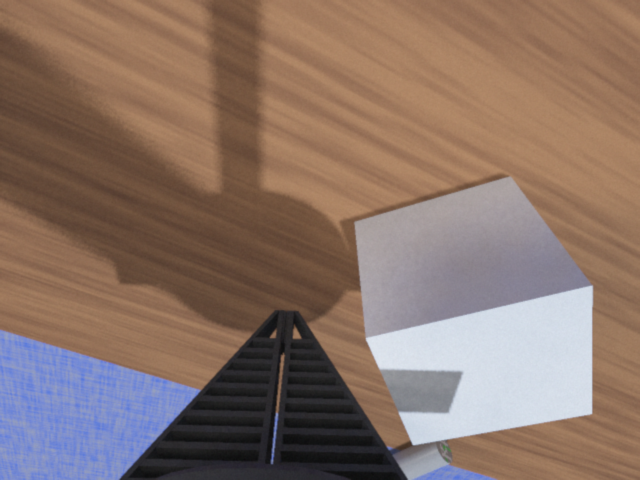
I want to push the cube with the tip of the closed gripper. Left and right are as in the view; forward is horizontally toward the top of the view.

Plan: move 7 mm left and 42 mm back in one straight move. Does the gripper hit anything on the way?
No

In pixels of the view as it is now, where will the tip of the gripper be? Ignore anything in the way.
(275, 387)

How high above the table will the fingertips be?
29 mm
